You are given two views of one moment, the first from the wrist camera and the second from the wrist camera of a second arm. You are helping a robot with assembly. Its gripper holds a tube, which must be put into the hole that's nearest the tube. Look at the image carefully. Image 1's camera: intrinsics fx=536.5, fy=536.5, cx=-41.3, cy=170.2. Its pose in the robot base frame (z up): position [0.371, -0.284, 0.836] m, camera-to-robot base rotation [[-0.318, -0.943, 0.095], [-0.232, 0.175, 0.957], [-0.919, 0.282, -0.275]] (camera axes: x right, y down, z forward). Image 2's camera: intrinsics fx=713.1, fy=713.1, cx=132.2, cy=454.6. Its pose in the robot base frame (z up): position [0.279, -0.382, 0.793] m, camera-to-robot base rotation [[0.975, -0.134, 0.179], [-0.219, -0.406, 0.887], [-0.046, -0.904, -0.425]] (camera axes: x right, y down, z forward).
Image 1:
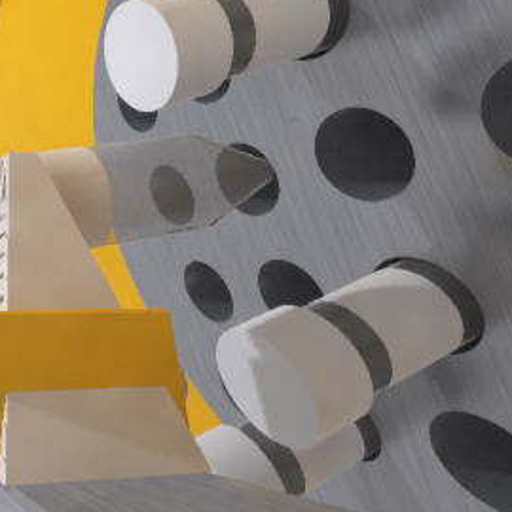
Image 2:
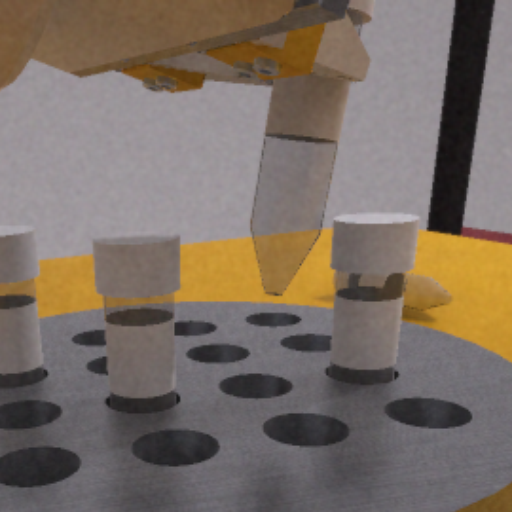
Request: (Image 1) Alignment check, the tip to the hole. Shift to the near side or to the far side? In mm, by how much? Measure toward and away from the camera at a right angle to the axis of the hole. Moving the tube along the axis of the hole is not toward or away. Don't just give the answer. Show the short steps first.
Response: Image 1: tip at (264, 170), hole at (360, 154)
Image 2: tip at (273, 294), hole at (255, 385)
Let g be the gap along the axis, d the offset away from image 1's camera, and s the offset downward in image 1
s ≈ -4.0 mm
In image 1 it looks 16.1 mm out along the axis: 0.63 g + 0.78 d + 0.02 s = 16.1
In image 2 it looks 26.2 mm out along the axis: 0.94 g + 0.3 d - 0.16 s = 26.2
Solving: g = 27.7 mm, d = -1.6 mm
So: far side, 1.6 mm
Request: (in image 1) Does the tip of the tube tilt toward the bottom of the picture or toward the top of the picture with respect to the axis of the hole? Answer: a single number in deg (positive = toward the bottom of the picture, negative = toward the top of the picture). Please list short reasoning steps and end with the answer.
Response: Tip at (264, 170)
30 mm back along its center line: (137, 189)
If it were straight, that would be at (147, 214)
The difference has a component of 26.4 px toward the top of the picture
At about 5.15 px/mm, that's 26.4 / 5.15 = 5.1 mm
Its rear end leans asin(5.1 / 30) = 10° that way, so its tip points toward the bottom of the picture
So: 10
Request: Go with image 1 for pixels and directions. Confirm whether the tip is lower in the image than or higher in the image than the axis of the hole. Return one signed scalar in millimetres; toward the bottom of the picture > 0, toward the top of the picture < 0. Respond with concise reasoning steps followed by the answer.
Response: Tip at (264, 170), hole at (360, 154)
Gap along the axis ≈ 27.7 mm
Pushed straight in, it lands at (357, 136)
Its miss has a component of 18.5 px toward the top of the picture
Scale that way ≈ 4.58 px/mm
Offset = 18.5 / 4.58 = 4.0 mm
So: -4.0
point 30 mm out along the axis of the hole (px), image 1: (259, 193)
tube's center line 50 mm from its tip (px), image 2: (308, 101)
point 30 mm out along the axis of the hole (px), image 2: (258, 286)
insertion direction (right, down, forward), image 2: [0.05, 0.90, 0.42]
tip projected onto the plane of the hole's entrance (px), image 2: (269, 385)
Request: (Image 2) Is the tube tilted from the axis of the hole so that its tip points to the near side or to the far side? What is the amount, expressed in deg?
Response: near side, 5°
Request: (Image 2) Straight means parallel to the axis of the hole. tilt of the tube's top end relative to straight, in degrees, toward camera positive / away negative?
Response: -5°
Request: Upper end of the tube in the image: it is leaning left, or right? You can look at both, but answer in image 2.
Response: right
